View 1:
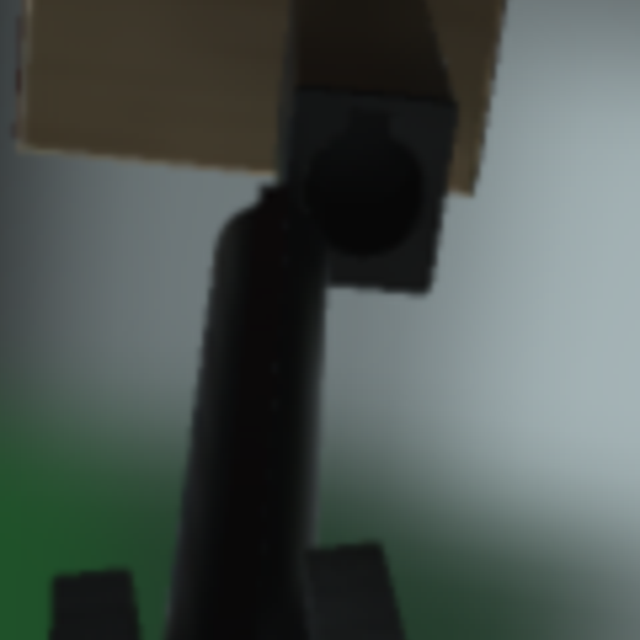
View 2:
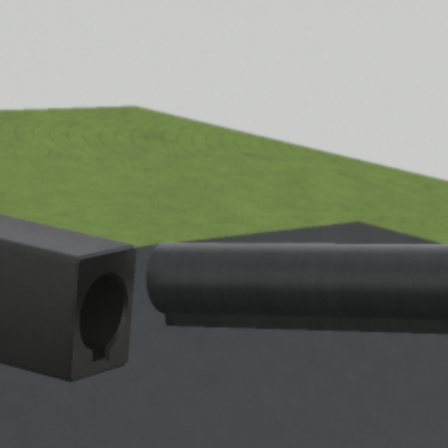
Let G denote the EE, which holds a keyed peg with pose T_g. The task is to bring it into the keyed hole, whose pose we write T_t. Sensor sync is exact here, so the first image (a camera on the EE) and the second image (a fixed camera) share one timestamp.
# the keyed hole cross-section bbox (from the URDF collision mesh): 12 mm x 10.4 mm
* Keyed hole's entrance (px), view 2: [104, 313]
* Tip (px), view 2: [165, 278]
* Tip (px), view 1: [271, 254]
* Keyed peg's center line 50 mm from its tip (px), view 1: [240, 611]
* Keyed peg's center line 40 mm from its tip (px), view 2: [428, 282]
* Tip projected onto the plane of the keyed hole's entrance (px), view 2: [137, 271]
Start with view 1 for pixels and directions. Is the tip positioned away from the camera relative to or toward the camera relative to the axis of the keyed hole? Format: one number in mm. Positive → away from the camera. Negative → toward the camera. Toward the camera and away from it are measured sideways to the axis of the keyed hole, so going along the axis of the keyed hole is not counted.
3.5
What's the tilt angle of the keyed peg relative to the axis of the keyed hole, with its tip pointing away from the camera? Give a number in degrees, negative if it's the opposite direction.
-10
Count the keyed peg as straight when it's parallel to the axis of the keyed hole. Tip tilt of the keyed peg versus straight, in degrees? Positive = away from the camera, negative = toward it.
-10°
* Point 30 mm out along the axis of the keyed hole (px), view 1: [376, 305]
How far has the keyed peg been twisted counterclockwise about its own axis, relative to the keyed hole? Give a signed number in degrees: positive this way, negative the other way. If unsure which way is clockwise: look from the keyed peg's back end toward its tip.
4
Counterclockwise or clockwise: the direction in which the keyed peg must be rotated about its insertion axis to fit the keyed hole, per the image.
clockwise
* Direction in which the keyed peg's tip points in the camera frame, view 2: [-0.90, -0.06, 0.43]
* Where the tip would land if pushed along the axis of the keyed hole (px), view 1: [271, 238]
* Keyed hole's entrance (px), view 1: [363, 193]
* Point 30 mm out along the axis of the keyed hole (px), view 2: [295, 360]
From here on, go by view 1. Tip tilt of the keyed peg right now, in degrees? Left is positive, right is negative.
-2°
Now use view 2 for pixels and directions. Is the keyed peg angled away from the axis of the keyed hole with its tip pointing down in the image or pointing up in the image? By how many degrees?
Down, 10 deg
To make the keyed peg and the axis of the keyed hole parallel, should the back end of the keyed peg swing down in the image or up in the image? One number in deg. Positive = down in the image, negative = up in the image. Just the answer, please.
10
